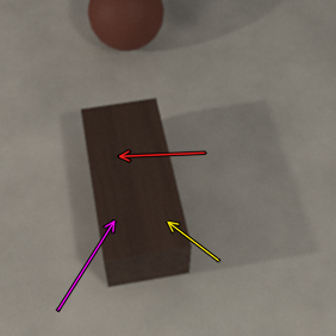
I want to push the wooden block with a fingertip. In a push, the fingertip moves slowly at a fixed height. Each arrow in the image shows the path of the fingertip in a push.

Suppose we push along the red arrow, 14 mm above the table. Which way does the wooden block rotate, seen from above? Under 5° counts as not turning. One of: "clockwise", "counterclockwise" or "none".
counterclockwise
